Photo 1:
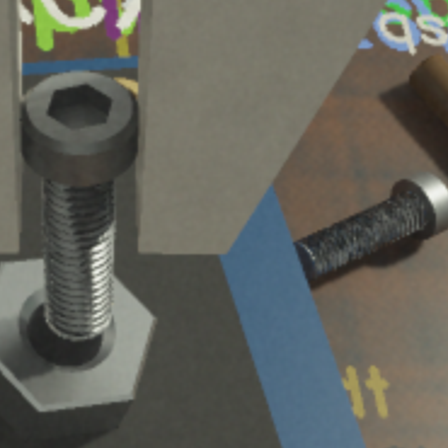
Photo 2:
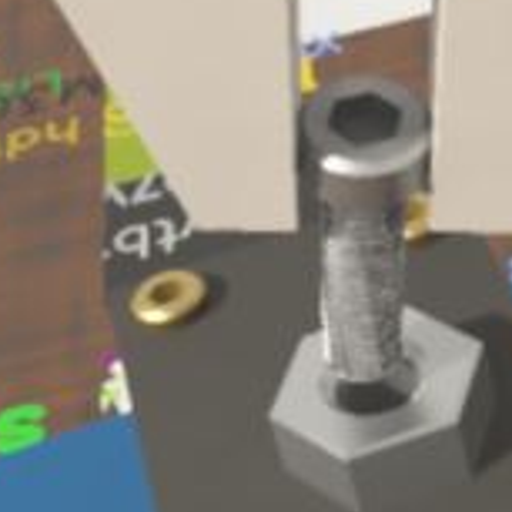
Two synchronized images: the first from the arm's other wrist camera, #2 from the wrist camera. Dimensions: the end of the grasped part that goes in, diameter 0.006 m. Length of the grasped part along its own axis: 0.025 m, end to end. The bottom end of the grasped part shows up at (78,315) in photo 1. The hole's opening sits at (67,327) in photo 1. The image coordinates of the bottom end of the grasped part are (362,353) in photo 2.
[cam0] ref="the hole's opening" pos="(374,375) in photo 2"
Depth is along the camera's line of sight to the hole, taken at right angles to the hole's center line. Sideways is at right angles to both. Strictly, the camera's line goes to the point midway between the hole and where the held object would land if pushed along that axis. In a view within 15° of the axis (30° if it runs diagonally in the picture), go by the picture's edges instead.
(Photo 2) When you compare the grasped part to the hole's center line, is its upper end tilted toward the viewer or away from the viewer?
Toward
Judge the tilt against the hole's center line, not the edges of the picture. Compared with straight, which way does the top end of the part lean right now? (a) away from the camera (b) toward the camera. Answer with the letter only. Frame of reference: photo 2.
b
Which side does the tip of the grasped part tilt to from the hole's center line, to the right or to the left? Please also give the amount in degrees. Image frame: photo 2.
Left, 10°
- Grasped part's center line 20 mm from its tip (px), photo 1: (79,151)
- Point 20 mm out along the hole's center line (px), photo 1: (122,206)
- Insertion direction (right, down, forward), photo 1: [-0.23, 0.54, 0.81]
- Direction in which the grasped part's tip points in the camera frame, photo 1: [-0.01, 0.70, 0.71]
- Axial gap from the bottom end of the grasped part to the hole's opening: 2.3 mm
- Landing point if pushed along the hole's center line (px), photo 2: (369,375)
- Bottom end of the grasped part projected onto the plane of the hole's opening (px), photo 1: (72,328)
